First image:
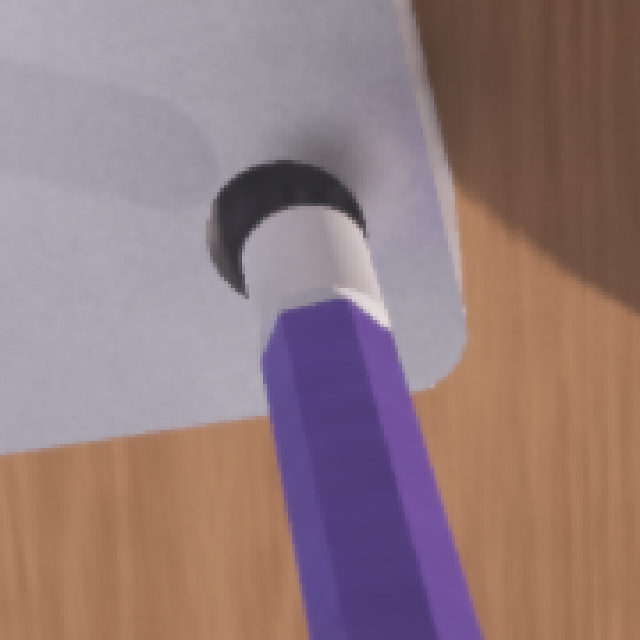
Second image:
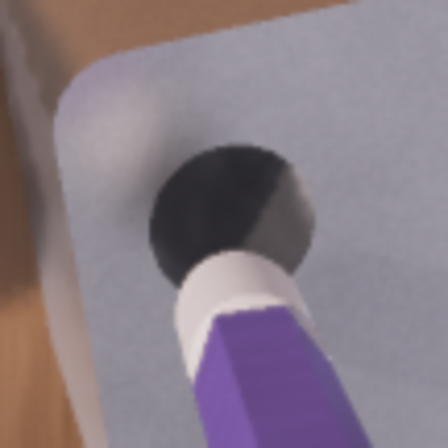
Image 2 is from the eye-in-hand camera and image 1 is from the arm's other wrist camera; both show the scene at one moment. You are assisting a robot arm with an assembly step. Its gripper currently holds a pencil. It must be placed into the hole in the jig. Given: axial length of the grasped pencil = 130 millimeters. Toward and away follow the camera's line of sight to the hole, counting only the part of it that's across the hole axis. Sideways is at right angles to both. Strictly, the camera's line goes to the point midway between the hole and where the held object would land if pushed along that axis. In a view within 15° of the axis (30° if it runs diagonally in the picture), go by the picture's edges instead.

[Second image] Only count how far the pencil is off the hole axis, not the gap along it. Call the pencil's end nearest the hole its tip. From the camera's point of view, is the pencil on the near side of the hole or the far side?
The far side.
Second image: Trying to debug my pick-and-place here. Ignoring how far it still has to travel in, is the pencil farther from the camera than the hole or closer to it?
Farther
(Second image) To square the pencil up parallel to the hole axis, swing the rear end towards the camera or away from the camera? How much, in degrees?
19.6 deg away
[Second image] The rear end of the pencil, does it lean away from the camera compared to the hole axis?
no
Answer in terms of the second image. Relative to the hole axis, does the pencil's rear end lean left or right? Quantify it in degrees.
1.9 deg left
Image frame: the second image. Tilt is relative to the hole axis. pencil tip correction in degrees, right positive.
-1.9
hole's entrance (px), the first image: (285, 236)
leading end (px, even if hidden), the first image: (302, 249)
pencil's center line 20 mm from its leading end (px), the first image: (339, 406)
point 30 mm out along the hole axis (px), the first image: (255, 375)
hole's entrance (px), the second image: (232, 225)
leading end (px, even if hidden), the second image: (240, 316)
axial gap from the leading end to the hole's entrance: 9.4 mm
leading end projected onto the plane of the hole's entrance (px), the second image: (206, 250)
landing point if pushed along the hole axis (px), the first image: (308, 213)
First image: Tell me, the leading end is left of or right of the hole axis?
right
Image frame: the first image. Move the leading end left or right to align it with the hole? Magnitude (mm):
1.7 mm left
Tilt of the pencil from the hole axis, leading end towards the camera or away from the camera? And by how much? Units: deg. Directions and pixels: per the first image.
13.9 deg towards
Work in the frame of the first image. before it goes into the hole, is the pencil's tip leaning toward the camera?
yes
